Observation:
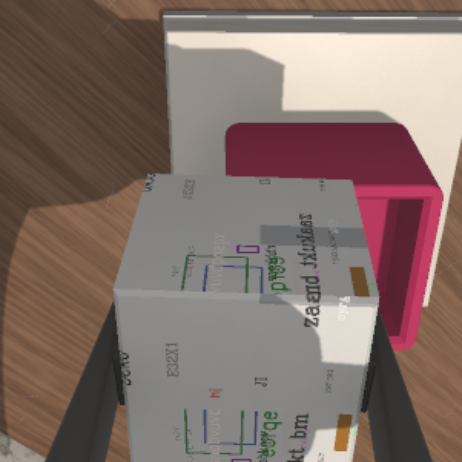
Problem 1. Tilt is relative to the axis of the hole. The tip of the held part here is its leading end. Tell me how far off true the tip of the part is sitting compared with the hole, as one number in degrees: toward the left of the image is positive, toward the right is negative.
-3°

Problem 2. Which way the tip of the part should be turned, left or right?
It should be turned to the left.

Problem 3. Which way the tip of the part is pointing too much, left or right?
It points too much to the right.

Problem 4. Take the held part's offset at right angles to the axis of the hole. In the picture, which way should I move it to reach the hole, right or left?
right

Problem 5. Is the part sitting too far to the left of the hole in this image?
Yes

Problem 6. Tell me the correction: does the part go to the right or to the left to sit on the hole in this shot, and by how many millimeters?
To the right, 21.5 millimeters

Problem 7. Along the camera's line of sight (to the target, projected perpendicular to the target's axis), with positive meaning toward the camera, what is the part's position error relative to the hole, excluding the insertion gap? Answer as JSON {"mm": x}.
{"mm": 22.7}

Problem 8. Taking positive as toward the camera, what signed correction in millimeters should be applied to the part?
-22.7 mm

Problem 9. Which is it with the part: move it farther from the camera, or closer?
Move it farther from the camera, 22.7 mm.
